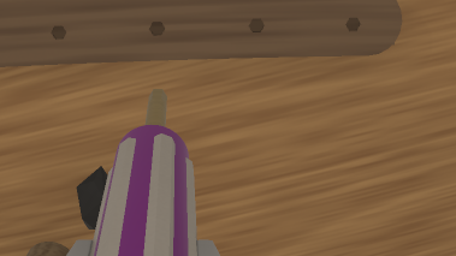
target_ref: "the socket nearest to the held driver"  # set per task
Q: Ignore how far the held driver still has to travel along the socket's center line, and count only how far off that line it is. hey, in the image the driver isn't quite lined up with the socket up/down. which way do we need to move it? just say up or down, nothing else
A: up
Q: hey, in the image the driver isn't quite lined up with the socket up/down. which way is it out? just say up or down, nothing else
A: down
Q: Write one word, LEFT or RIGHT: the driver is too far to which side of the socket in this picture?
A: RIGHT
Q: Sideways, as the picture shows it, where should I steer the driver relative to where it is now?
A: Further left
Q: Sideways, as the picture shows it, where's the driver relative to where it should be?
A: Too far right
